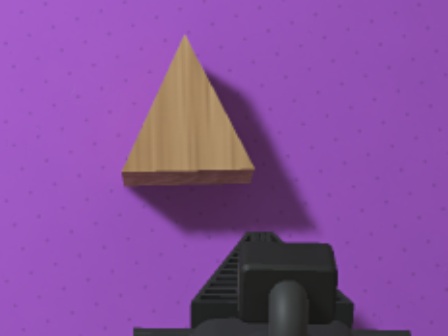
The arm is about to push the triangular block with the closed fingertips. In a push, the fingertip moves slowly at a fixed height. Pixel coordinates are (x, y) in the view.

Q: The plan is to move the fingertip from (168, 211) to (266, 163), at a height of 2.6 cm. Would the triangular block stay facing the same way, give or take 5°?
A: No
